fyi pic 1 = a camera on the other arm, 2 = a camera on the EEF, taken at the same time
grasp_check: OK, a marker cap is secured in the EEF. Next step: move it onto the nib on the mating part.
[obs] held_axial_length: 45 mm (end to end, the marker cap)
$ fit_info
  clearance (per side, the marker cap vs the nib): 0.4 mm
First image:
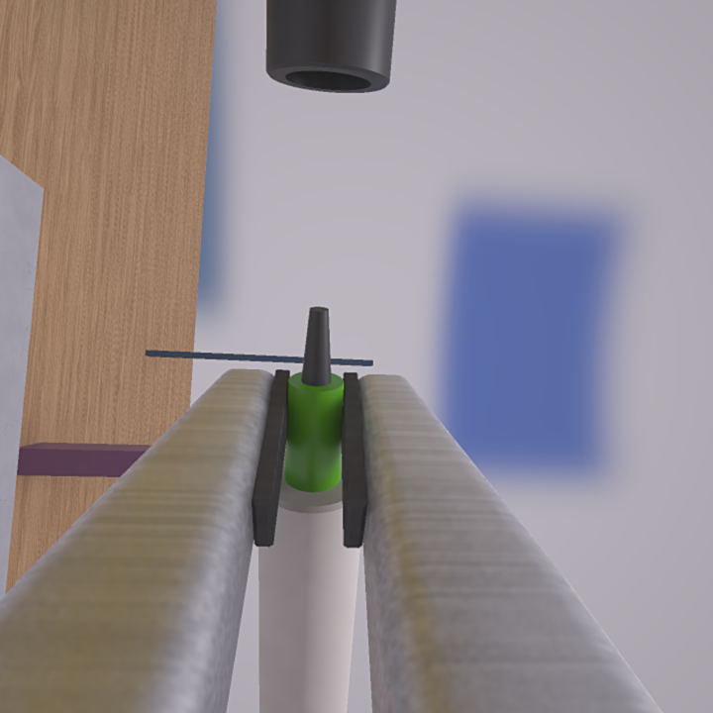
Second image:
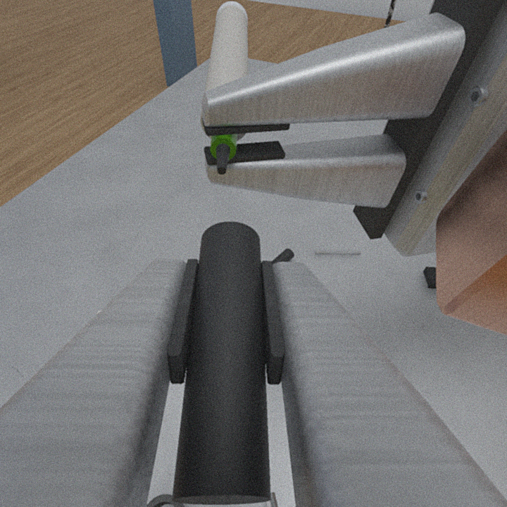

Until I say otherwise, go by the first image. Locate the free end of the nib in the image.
(319, 308)
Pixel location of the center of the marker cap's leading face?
(328, 81)
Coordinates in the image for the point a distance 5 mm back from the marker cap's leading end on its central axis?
(330, 25)
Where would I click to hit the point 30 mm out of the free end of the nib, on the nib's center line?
(329, 34)
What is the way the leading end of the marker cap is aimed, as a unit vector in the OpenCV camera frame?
[-0.07, 0.94, 0.33]
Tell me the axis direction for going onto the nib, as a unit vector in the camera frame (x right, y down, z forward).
[-0.06, 0.94, 0.33]
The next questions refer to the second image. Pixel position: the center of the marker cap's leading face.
(230, 241)
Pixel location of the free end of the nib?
(221, 170)
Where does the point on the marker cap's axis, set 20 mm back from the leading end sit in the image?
(227, 324)
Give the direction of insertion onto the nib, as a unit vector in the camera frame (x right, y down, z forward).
[-0.01, -0.76, 0.65]
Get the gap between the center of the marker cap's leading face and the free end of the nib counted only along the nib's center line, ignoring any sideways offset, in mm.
25.0
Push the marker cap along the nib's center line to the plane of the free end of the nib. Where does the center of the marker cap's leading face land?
(233, 171)
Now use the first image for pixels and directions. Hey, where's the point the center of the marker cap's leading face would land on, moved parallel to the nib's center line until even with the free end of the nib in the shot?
(319, 314)
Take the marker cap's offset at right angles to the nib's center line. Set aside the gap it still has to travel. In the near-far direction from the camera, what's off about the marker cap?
It's too near the camera.
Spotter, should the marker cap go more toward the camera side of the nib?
No
